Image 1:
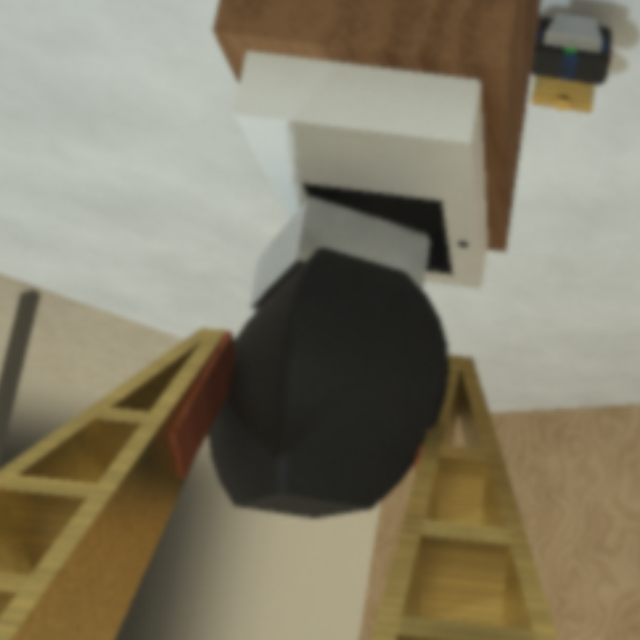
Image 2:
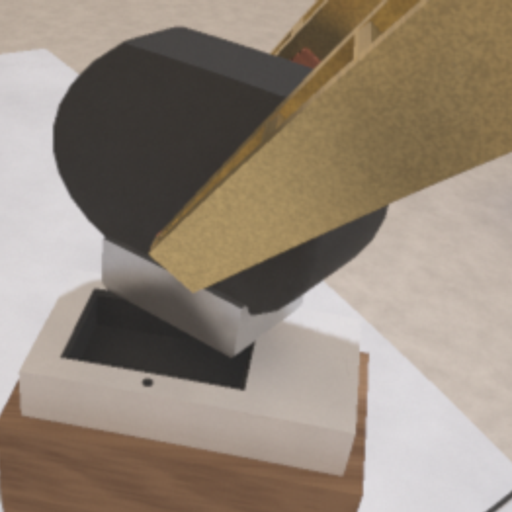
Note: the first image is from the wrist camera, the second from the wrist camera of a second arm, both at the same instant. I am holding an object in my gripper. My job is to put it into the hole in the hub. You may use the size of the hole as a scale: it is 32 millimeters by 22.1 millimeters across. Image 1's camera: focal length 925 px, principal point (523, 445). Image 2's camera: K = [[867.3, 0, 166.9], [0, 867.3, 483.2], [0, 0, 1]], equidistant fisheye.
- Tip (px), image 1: (340, 243)
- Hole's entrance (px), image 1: (384, 233)
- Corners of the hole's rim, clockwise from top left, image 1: (308, 186), (436, 202), (448, 272), (340, 259)
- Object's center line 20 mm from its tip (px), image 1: (323, 348)
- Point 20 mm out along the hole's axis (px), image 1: (367, 334)
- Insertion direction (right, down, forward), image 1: [0.13, -0.97, 0.19]
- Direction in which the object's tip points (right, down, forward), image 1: [0.11, -0.98, 0.19]
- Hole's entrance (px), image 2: (164, 335)
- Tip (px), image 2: (200, 299)
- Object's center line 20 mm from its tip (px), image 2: (211, 207)
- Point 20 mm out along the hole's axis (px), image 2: (172, 244)
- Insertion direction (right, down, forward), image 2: [-0.07, 0.69, 0.72]
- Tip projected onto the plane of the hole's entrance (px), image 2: (198, 321)
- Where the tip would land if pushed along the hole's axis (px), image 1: (345, 216)
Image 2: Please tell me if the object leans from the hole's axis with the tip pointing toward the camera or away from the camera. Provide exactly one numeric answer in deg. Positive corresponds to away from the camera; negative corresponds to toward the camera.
1.0
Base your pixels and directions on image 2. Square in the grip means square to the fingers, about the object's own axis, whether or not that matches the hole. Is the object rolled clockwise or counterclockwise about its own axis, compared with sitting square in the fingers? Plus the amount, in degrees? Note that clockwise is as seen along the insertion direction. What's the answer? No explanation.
Clockwise, 28.6°
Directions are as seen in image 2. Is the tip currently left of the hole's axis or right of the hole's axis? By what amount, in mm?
Right, 6.2 mm
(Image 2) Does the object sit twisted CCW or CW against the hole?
It sits twisted 28.6° CW.
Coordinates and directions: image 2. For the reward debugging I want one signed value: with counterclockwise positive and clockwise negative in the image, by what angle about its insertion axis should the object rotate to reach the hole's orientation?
28.6°
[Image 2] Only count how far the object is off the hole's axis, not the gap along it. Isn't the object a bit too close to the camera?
No
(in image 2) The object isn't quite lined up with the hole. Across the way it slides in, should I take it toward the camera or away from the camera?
toward
